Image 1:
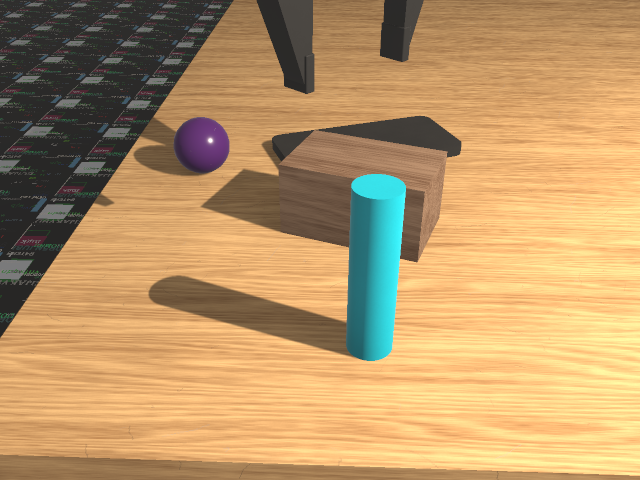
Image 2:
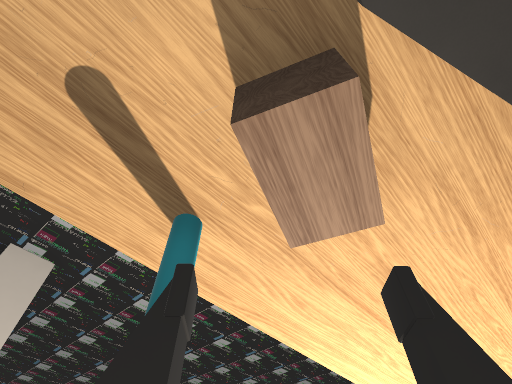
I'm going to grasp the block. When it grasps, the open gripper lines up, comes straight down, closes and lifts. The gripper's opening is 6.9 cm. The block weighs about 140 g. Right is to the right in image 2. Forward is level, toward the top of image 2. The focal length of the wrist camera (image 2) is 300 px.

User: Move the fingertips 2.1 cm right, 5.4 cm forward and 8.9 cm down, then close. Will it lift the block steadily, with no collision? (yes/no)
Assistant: no

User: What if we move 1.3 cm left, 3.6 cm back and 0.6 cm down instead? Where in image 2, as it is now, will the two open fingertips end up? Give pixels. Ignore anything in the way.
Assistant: (179, 313) and (331, 314)

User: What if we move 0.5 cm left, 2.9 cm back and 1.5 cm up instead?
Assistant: (187, 356) and (366, 357)

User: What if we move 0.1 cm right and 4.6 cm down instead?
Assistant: (213, 196) and (356, 199)

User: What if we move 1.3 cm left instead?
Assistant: (160, 278) and (350, 279)

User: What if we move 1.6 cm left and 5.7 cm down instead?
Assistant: (182, 183) and (317, 185)

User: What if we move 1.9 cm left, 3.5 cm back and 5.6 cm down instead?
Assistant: (185, 232) and (304, 234)
